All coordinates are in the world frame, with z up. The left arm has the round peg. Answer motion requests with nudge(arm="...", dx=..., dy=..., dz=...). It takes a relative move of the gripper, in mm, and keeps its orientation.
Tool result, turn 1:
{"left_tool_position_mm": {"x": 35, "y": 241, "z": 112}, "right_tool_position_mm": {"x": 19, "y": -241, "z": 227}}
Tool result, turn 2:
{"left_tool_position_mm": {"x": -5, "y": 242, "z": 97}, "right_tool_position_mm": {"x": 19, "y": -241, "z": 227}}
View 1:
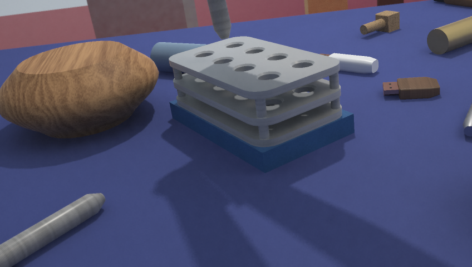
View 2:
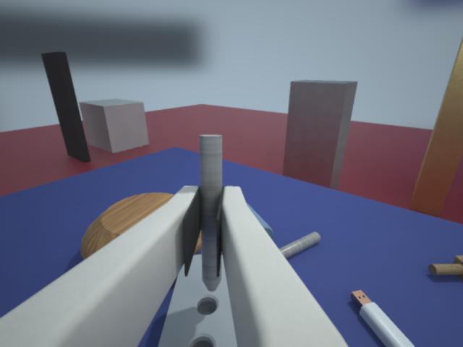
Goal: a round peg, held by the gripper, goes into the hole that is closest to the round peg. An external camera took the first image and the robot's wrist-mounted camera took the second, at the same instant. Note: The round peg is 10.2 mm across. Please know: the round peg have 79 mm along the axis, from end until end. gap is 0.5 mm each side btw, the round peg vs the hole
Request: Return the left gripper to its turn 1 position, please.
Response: nudge(arm="left", dx=40, dy=-1, dz=15)
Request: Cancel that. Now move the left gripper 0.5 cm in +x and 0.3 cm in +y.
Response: nudge(arm="left", dx=5, dy=3, dz=0)
